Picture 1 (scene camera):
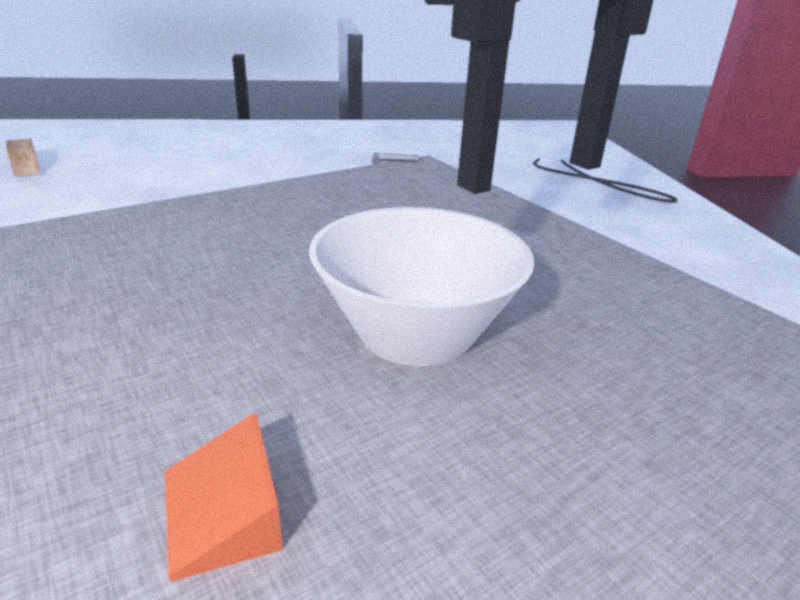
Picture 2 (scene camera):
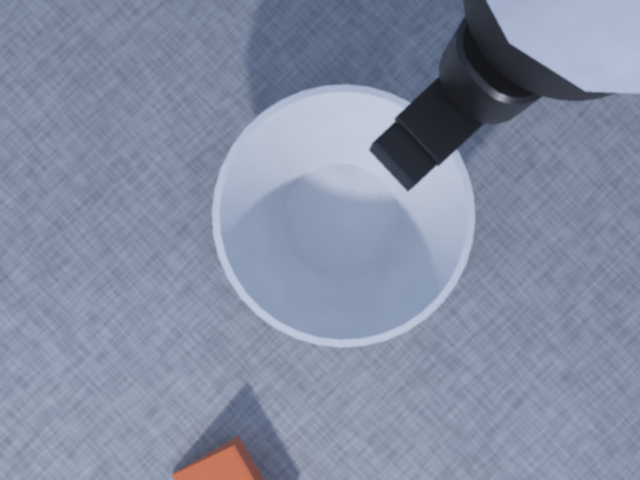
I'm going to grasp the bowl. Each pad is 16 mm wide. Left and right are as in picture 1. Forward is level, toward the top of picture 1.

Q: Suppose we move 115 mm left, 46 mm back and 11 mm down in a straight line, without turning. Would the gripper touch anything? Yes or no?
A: No
